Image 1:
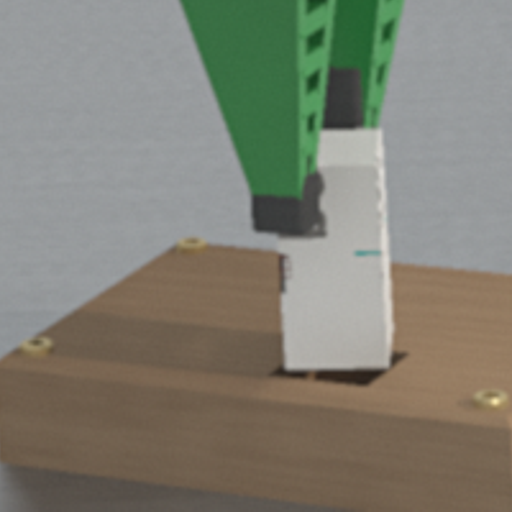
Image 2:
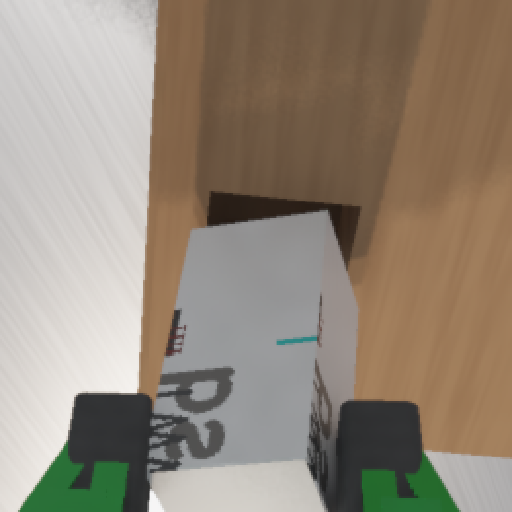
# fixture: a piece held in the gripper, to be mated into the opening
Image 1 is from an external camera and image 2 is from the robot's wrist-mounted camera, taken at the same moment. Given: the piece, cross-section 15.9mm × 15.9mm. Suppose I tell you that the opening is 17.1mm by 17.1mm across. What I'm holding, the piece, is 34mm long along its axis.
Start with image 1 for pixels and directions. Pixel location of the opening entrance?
(339, 364)
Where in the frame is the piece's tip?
(339, 350)
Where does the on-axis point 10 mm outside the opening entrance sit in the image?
(335, 303)
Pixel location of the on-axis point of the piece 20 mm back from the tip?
(332, 230)
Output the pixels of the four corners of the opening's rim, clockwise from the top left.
(267, 375), (312, 342), (410, 353), (366, 387)
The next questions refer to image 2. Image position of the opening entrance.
(277, 253)
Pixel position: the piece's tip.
(276, 268)
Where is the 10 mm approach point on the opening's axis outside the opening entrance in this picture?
(274, 314)
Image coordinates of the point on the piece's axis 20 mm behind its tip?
(259, 402)
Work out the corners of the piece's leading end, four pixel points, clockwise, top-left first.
(190, 228), (328, 209), (358, 307), (230, 322)
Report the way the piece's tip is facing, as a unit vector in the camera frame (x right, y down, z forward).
[0.10, -0.70, 0.71]
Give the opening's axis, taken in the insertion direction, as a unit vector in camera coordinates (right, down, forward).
[0.04, -0.69, 0.72]
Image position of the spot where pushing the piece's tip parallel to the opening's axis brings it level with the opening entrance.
(277, 254)
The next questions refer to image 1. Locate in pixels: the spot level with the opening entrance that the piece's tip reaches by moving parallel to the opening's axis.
(340, 364)
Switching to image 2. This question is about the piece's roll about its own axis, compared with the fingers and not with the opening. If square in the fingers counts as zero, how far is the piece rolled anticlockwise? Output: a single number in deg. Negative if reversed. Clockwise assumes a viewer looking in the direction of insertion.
+16.8
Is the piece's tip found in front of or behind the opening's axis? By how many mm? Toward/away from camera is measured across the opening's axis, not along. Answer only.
Behind, 0.2 mm
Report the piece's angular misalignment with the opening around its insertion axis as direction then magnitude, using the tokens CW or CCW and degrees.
CCW 21.2
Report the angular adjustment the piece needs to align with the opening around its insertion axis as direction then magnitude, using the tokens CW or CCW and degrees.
CW 21.2
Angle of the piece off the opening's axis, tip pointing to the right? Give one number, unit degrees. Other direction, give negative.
+3.2
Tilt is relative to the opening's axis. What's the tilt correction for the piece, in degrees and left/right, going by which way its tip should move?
3.2° left
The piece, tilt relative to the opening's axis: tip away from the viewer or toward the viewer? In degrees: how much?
Toward, 1.0°
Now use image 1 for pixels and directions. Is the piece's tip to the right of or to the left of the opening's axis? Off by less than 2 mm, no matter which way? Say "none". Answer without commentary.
none
